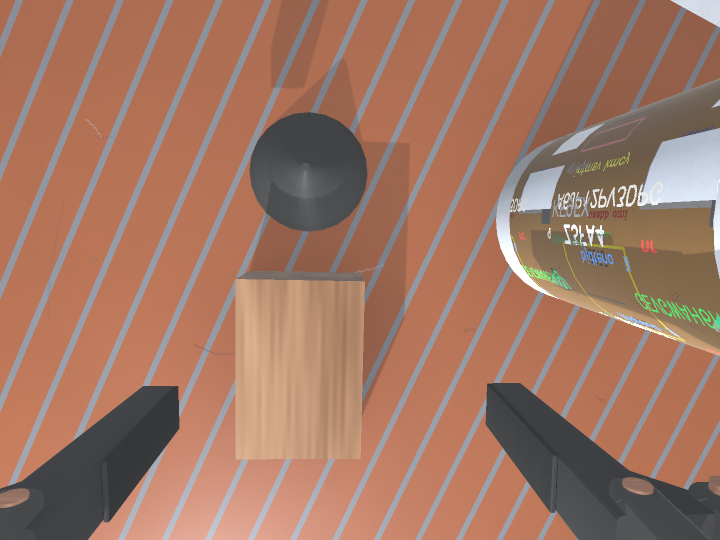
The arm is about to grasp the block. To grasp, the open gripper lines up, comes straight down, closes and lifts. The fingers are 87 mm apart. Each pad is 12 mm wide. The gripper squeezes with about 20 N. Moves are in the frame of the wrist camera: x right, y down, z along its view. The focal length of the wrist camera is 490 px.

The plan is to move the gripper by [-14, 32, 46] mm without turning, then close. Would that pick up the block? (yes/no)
no

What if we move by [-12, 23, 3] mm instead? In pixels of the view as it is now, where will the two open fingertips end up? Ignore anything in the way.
[139, 486] and [442, 481]

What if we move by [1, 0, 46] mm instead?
[227, 372] and [457, 370]

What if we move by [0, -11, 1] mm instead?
[180, 369] and [485, 367]

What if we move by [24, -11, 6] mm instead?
[268, 365] and [559, 363]
